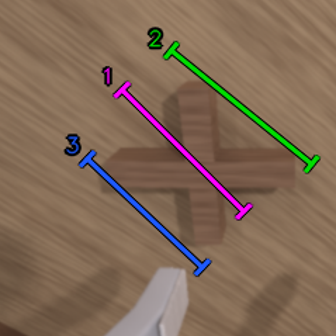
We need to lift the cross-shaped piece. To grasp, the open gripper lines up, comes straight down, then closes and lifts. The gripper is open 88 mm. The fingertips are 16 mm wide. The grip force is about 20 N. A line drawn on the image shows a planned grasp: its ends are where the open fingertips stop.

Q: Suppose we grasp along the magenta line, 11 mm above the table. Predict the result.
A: It's held firmly, and lifts cleanly.
